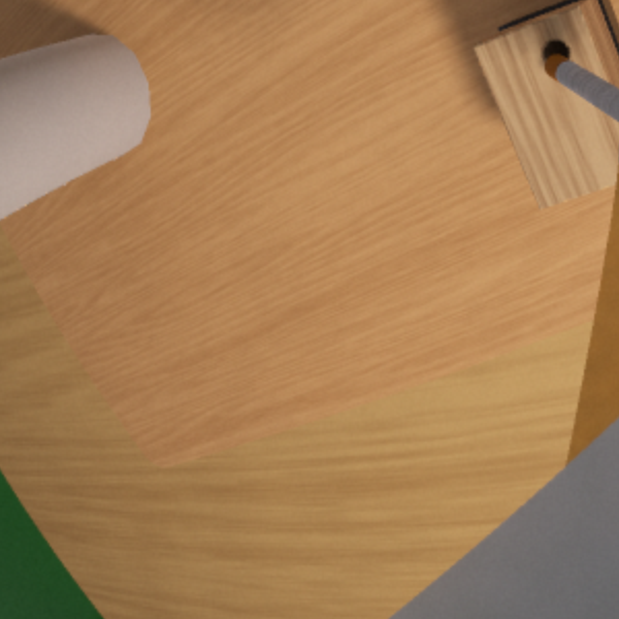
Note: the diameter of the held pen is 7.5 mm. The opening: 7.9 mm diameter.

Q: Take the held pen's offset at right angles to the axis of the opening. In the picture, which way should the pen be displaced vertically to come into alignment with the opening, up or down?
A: Up
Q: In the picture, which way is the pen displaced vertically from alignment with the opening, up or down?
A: Down
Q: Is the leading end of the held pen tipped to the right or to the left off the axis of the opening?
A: left
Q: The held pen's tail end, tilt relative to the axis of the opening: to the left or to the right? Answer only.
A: right
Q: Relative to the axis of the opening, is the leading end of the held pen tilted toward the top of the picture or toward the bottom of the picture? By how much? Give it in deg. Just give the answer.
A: up, 5°
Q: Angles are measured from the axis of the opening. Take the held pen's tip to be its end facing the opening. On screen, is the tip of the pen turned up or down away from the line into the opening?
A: up
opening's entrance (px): (556, 53)
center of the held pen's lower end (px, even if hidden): (554, 65)
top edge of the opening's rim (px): (555, 40)
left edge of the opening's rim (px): (543, 53)
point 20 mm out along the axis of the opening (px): (544, 64)
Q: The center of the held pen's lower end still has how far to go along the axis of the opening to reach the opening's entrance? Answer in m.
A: Hard to tell from nearly end-on: probably 0.0000 to 0.0180 m. A side view would settle it.
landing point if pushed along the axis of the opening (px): (555, 64)
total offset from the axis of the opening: 0.0035 m
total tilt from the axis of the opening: 33°
